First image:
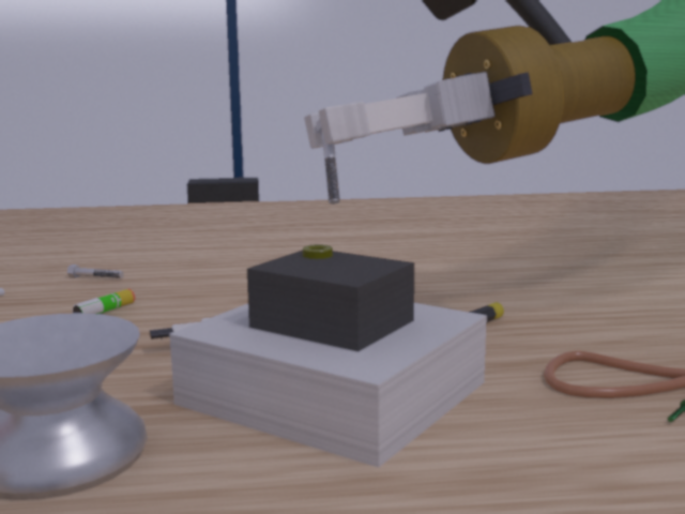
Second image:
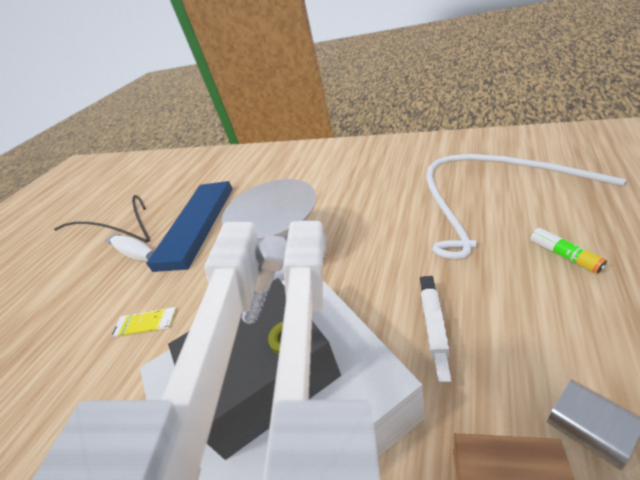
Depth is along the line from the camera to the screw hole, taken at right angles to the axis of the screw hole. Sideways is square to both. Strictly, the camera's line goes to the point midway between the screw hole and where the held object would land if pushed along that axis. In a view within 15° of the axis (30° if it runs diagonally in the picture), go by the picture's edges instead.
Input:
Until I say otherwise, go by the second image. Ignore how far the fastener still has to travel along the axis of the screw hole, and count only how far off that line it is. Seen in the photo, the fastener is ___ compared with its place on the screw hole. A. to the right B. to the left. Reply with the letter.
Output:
B
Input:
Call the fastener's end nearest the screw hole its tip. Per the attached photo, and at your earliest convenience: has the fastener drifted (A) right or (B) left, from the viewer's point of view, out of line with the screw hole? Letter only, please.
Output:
B
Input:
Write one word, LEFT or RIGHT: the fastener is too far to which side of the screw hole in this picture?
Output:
LEFT
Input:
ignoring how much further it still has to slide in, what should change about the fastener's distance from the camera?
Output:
make it farther
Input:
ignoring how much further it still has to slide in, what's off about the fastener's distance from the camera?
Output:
it's too close
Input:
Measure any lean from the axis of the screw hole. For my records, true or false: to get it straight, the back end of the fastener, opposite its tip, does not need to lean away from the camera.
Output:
False
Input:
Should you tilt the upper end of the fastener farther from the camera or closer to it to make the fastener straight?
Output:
farther
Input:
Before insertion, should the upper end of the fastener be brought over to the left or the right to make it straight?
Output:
left
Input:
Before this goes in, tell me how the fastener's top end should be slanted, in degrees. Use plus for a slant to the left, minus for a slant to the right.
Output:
+23°
